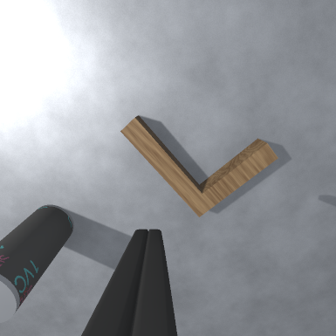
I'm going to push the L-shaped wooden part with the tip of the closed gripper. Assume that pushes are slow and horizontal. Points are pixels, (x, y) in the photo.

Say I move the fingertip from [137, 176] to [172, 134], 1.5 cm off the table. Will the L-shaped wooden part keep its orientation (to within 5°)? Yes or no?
No
